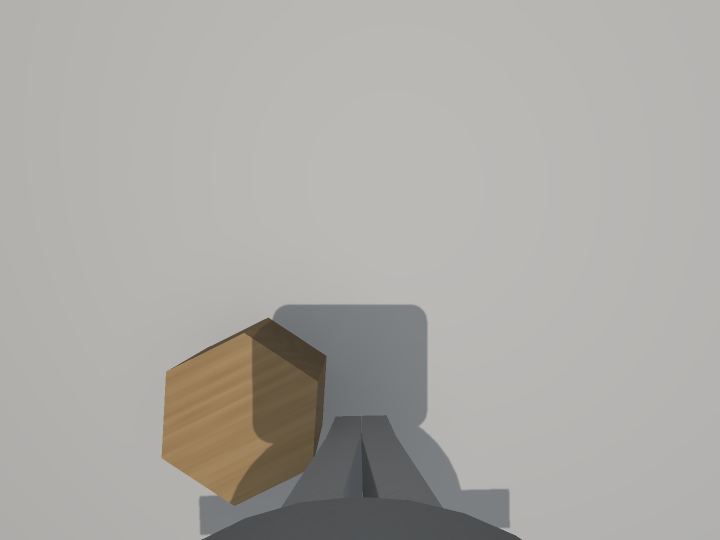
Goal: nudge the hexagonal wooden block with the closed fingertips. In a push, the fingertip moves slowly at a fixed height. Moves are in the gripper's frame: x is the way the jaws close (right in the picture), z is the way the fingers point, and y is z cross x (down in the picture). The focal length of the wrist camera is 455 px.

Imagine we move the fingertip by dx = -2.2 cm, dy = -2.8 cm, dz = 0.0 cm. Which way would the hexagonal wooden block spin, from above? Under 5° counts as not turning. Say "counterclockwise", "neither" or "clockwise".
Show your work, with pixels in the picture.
The push goes from [361, 447] to [299, 371].
In the picture, it goes mostly up.
The center of mass is at [253, 401].
The push's line passes right of the center of mass.
Pushing up, right of the center of mass, turns it counterclockwise.
Answer: counterclockwise

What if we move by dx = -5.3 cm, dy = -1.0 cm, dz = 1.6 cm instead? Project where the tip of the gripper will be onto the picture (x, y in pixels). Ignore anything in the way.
[229, 409]
